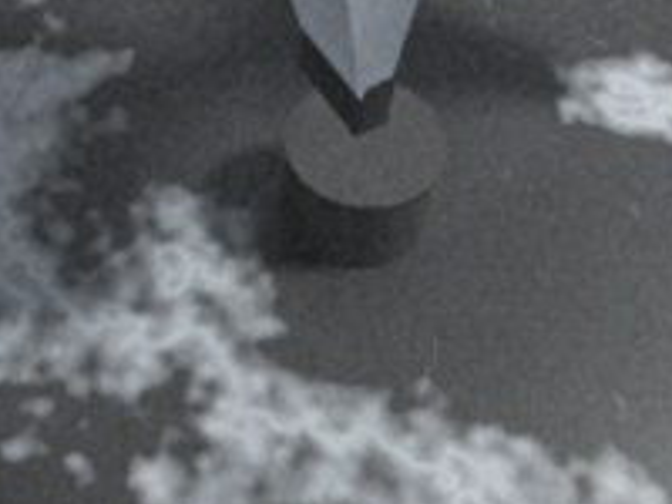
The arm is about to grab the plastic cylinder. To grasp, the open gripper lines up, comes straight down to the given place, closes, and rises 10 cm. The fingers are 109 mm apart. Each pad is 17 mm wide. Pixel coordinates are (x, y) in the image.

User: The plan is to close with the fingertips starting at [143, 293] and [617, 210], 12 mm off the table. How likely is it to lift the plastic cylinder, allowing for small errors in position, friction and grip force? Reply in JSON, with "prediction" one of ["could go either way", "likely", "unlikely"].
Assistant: {"prediction": "could go either way"}
